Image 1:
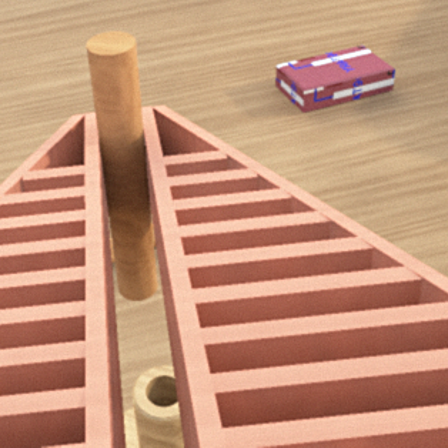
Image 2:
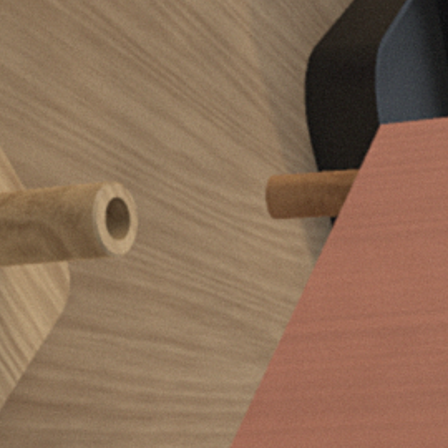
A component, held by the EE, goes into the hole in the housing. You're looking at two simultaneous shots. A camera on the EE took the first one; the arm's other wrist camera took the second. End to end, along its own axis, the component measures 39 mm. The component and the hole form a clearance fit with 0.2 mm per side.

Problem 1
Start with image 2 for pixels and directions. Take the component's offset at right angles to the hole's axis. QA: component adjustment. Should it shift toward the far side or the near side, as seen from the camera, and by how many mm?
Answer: Far side, 2.2 mm
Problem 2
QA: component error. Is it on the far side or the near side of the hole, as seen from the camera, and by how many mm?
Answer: Near side, 2.2 mm
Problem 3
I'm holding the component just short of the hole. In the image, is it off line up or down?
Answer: up
